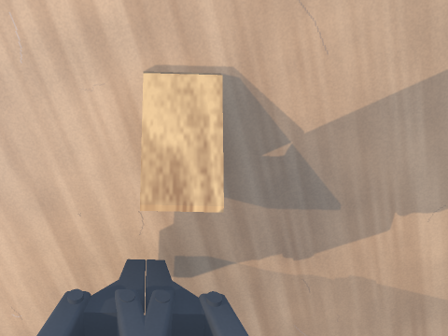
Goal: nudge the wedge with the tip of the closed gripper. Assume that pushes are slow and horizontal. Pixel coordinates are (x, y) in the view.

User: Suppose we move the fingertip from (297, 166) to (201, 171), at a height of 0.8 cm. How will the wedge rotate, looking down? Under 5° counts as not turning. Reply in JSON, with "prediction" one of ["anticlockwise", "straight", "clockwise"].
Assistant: {"prediction": "clockwise"}

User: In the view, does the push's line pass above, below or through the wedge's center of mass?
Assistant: Below it

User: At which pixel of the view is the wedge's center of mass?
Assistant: (180, 149)

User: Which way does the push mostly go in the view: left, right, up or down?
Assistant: left
